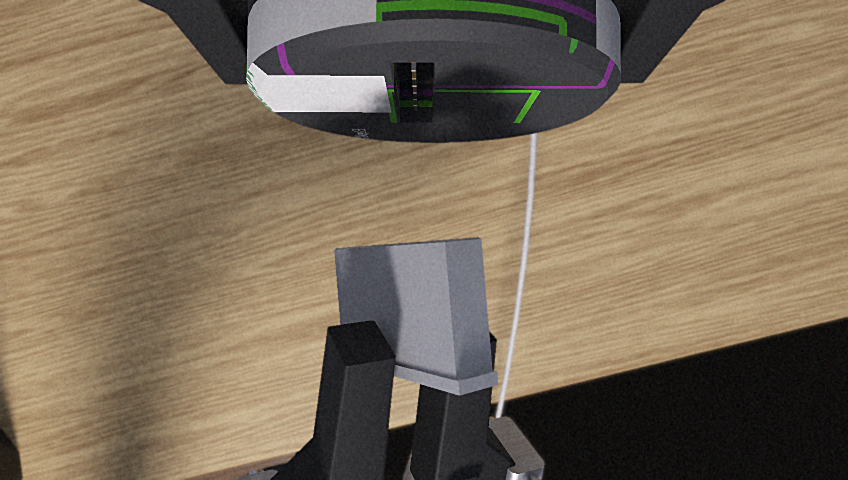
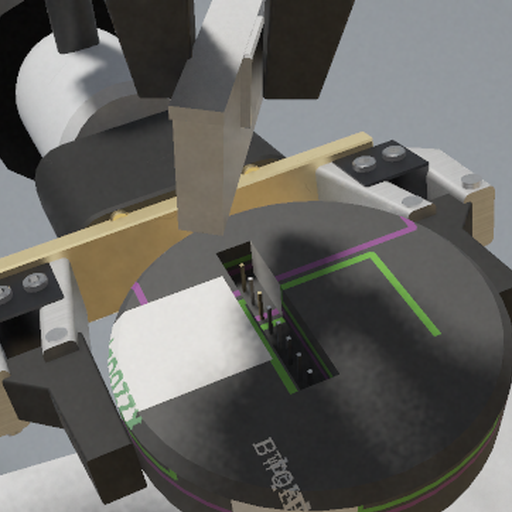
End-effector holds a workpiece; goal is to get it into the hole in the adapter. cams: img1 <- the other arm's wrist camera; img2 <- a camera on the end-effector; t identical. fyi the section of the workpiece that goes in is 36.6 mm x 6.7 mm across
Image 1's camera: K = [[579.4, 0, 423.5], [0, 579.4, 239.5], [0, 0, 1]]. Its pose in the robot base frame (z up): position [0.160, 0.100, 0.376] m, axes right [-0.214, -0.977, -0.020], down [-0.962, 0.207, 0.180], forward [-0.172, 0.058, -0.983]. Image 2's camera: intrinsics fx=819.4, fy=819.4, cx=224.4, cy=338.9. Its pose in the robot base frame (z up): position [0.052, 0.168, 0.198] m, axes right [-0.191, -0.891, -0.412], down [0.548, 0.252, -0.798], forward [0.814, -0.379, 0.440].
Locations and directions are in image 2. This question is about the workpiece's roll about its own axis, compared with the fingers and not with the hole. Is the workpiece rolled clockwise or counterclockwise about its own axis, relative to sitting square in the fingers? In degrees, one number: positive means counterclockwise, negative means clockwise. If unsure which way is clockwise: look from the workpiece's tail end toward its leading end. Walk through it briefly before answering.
Across its leading end, its midline runs from (204, 155) to (245, 160)
Square in the fingers, that would run from (204, 158) to (245, 158)
So it's rolled about 11° clockwise
So: -11
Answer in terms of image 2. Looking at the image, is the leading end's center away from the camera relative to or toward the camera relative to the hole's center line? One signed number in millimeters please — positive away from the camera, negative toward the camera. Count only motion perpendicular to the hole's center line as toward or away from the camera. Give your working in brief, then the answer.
Image 2: leading end at (224, 158), hole at (273, 309)
Image 1: leading end at (397, 243), hole at (414, 97)
Let g be the gap along the axis, d the offset away from image 2's camera, and s the offset to the right in image 2
s ≈ -5.6 mm
In image 2 it looks 24.9 mm out along the axis: 0.68 g + 0.73 d + 0.02 s = 24.9
In image 1 it looks 24.2 mm out along the axis: 0.96 g - 0.27 d + 0.09 s = 24.2
Solving: g = 28.0 mm, d = 8.2 mm
So: 8.2
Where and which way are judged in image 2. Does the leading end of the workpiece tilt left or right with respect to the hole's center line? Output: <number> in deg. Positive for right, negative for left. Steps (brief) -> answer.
Leading end at (224, 158)
20 mm back along its center line: (225, 43)
If it were straight, that would be at (211, 43)
The difference has a component of 14.3 px right
At about 7.02 px/mm, that's 14.3 / 7.02 = 2.0 mm
Its tail end leans asin(2.0 / 20) = 6° that way, so its leading end points left
So: -6
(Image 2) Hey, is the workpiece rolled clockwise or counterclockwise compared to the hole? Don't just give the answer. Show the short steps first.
Across its leading end, its midline runs from (204, 155) to (245, 160)
Matched to the hole, that would run from (205, 163) to (243, 153)
So it's rolled about 34° clockwise
So: Clockwise
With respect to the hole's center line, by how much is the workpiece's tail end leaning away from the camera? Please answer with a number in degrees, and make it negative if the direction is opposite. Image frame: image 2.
-1
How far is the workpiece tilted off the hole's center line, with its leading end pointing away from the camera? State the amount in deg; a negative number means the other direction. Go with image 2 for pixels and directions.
1
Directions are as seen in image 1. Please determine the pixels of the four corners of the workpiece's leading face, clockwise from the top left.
(333, 248), (364, 245), (481, 236), (444, 239)
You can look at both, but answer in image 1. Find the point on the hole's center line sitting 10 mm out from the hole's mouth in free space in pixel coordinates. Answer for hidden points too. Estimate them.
(414, 149)
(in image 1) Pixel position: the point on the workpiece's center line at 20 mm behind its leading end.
(407, 360)
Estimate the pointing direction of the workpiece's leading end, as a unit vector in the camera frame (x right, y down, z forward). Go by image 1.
[-0.08, -1.00, 0.00]
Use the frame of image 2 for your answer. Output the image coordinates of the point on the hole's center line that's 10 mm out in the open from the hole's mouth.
(270, 269)
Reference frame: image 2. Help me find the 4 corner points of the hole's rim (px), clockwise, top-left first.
(215, 253), (250, 240), (340, 374), (300, 390)
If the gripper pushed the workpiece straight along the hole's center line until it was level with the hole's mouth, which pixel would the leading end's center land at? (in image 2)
(239, 281)
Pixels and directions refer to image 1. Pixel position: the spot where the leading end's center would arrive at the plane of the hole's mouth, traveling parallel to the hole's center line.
(398, 81)
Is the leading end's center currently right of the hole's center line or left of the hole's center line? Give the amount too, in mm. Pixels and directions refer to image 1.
Left, 2.8 mm
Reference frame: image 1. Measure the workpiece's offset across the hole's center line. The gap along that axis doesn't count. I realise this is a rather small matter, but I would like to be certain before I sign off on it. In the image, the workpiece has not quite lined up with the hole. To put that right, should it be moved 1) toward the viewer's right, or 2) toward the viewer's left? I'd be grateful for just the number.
1
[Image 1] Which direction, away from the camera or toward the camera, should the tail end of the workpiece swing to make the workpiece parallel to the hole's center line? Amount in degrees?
Toward, 3°
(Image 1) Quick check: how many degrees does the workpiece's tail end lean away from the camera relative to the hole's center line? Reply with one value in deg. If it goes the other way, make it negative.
3
